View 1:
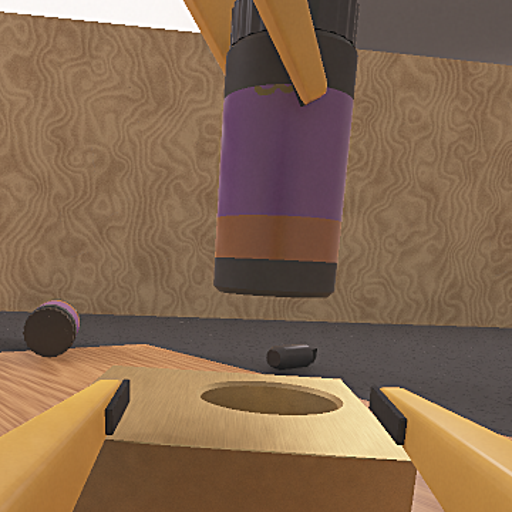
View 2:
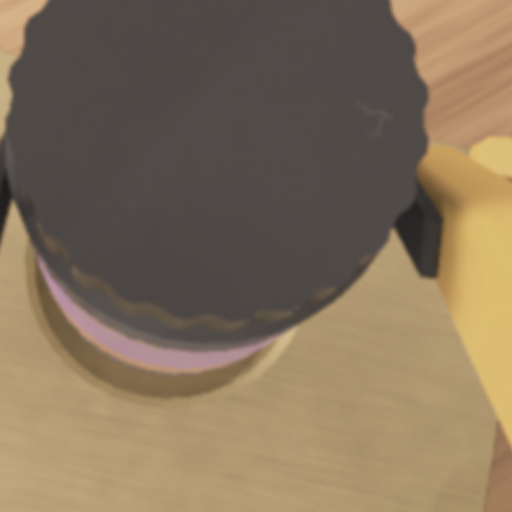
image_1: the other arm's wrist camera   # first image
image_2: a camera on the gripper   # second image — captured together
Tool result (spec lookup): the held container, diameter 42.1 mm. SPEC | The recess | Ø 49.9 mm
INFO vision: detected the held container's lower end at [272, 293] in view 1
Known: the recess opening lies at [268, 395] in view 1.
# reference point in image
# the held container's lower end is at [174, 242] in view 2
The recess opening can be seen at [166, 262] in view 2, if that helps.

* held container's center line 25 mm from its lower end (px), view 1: [278, 220]
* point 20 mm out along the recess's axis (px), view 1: [272, 341]
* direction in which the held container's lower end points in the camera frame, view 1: [-0.05, 0.98, 0.21]
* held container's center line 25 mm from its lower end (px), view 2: [182, 217]
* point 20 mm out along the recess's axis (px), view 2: [171, 248]
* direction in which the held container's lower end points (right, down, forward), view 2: [0.05, 0.21, 0.98]
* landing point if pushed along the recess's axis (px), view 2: [165, 270]
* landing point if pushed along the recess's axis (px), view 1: [264, 395]
